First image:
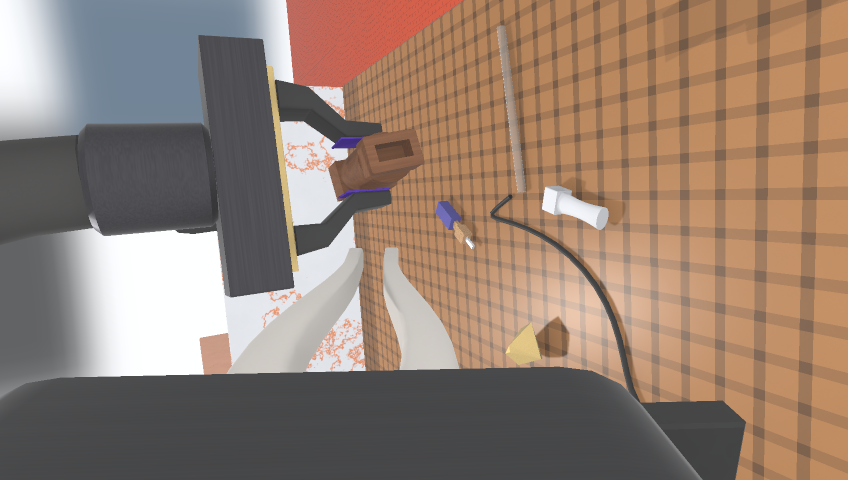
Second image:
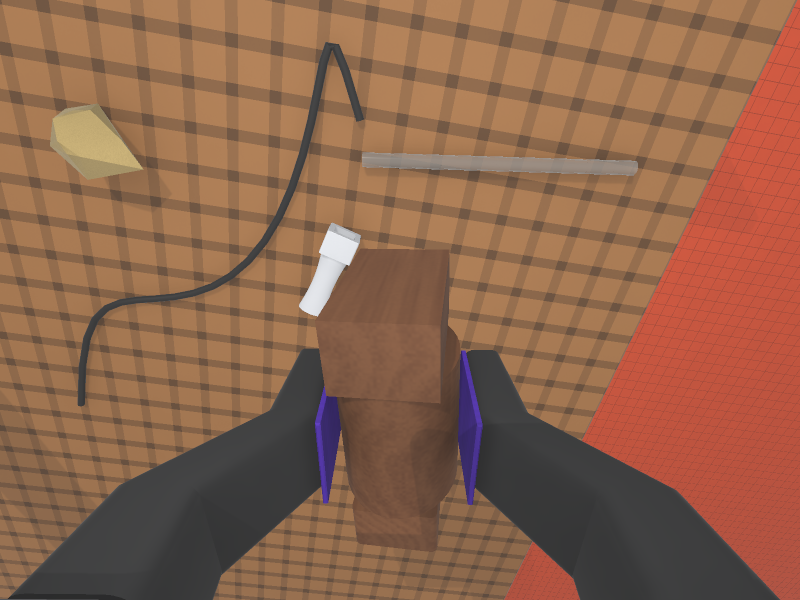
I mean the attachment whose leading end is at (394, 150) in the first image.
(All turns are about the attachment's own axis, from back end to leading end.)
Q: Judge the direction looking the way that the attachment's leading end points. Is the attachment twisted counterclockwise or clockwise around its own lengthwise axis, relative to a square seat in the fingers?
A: clockwise
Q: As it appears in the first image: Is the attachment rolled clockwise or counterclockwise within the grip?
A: counterclockwise
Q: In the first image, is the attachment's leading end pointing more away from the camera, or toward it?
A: toward
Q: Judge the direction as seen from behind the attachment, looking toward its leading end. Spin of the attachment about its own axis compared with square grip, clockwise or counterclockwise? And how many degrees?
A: 8 deg clockwise
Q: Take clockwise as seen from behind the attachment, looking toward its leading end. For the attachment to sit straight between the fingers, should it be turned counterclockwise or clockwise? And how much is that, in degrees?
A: 8 deg counterclockwise
